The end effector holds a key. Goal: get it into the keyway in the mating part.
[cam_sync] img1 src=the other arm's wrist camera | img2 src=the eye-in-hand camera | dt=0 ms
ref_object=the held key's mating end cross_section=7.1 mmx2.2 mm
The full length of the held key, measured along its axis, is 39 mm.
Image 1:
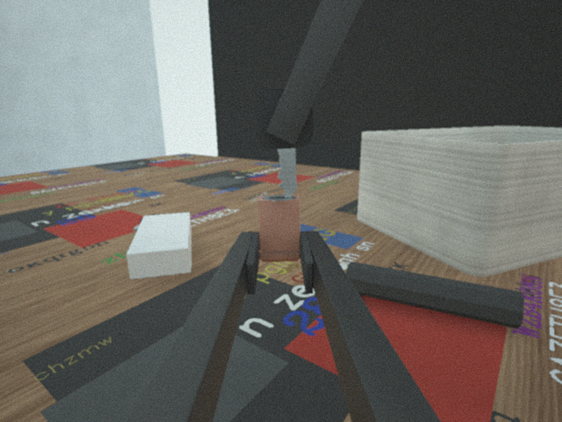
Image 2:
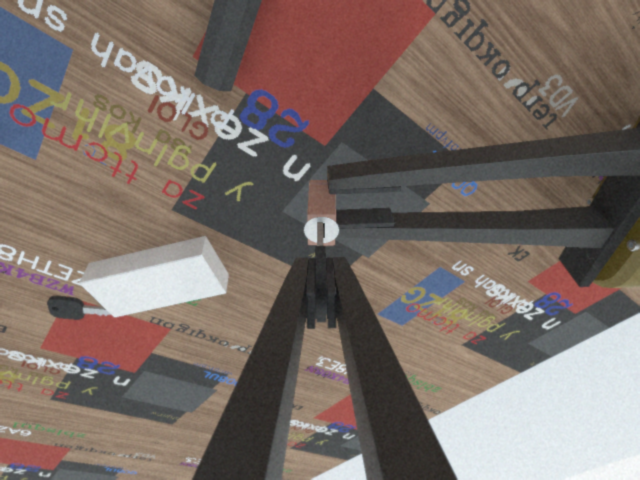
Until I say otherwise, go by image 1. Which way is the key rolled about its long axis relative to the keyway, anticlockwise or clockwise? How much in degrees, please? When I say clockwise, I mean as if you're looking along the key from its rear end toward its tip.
anticlockwise, 0.9°
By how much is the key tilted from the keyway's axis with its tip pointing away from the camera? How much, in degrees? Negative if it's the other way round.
+1.3
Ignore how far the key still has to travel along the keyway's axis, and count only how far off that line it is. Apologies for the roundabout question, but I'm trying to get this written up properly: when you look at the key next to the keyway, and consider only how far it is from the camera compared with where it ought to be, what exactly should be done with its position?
Move it closer to the camera
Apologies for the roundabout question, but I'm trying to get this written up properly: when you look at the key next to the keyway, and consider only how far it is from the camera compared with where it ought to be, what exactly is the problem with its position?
It's too far from the camera
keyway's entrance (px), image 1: (279, 197)
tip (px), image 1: (287, 197)
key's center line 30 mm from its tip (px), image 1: (283, 114)
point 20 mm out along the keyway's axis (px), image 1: (278, 143)
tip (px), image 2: (320, 224)
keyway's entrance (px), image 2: (321, 230)
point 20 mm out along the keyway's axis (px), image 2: (320, 269)
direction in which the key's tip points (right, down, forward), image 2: [-0.01, -0.70, 0.71]
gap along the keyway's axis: 0 mm
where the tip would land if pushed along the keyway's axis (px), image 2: (320, 223)
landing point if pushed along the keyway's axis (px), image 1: (287, 197)
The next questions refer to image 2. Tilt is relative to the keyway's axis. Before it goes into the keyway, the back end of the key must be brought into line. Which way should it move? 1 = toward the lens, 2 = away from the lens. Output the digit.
1
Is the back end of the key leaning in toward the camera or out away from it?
away
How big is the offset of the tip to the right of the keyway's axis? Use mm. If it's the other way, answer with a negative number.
-1
